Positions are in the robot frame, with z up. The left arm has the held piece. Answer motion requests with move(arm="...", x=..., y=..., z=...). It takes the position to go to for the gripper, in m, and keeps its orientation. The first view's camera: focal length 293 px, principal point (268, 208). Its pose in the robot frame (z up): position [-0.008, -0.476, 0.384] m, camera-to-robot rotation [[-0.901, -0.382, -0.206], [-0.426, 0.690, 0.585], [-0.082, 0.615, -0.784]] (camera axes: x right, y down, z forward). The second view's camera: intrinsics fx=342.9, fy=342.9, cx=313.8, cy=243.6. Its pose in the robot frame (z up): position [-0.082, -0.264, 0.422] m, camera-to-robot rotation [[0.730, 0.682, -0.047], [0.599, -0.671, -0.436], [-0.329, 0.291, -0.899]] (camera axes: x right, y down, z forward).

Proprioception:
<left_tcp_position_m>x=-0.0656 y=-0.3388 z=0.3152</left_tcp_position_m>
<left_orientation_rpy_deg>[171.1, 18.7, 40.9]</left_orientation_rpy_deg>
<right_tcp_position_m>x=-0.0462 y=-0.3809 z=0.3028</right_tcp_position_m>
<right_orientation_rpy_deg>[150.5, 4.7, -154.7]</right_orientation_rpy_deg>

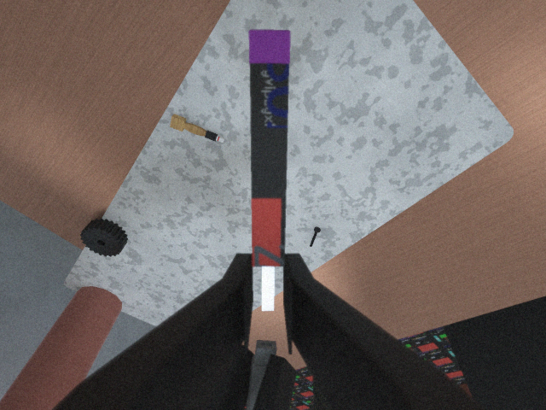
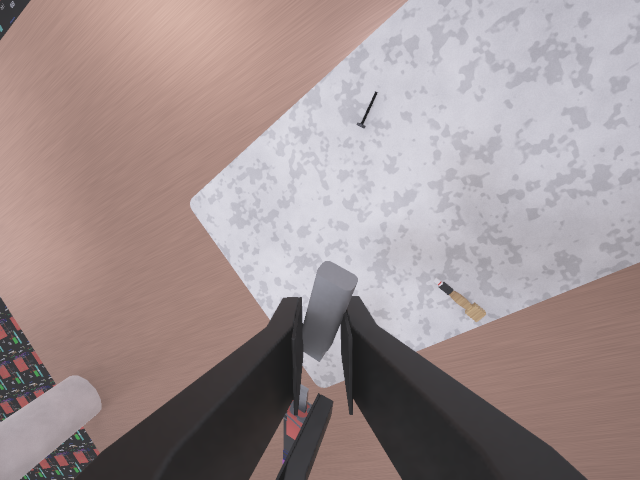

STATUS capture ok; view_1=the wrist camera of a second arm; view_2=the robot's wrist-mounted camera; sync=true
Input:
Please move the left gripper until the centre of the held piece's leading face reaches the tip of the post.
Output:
move(arm="left", x=-0.0560, y=-0.3597, z=0.3114)
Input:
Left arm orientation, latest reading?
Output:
[171.1, 18.7, 40.9]
